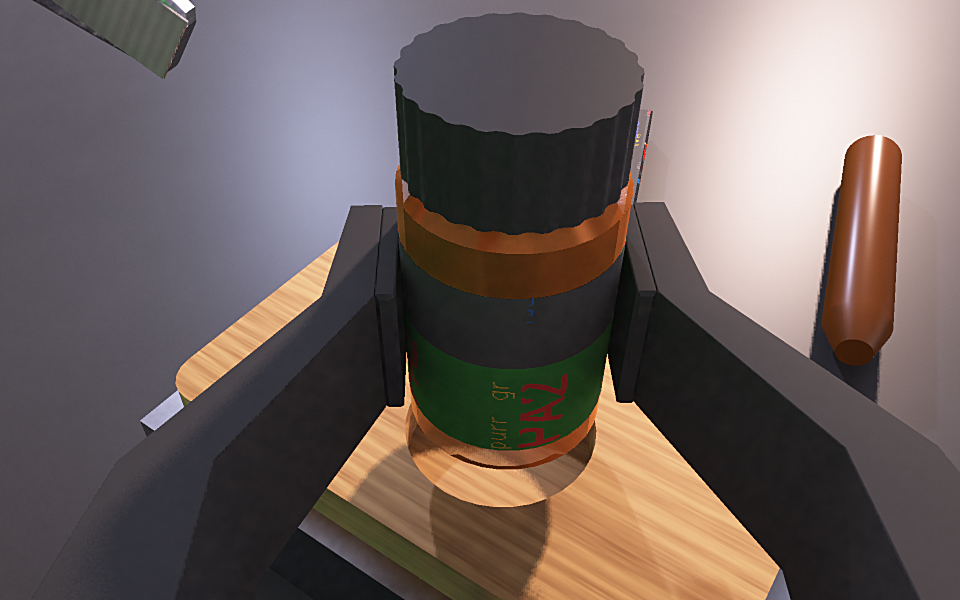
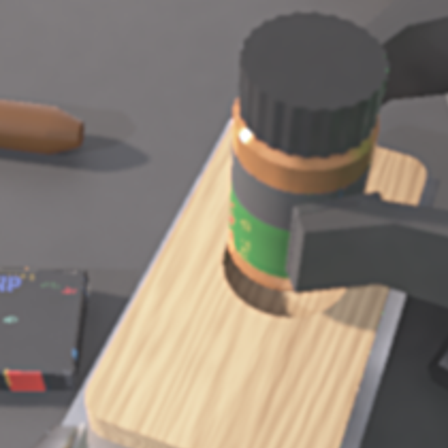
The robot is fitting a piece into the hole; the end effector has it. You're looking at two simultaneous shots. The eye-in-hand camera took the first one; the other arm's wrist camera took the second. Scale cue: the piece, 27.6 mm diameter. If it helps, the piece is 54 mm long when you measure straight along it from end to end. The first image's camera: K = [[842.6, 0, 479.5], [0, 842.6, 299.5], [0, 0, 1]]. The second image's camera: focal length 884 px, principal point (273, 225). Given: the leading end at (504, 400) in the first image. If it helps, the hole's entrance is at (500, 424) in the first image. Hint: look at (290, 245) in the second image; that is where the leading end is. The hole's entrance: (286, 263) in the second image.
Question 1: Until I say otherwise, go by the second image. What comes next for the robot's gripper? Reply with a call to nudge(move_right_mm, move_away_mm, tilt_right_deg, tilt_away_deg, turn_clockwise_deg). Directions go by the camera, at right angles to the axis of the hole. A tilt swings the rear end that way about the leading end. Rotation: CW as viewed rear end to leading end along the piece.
nudge(-0.2, -0.5, 0, 0, 0)
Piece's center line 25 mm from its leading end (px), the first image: (509, 274)
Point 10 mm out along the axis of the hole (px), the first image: (502, 381)
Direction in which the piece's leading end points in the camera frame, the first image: [-0.01, 0.73, 0.69]
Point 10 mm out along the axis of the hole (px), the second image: (290, 236)
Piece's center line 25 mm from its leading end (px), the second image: (299, 170)
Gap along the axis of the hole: 6 mm
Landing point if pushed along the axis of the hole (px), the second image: (287, 262)
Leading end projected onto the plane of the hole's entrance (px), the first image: (502, 426)
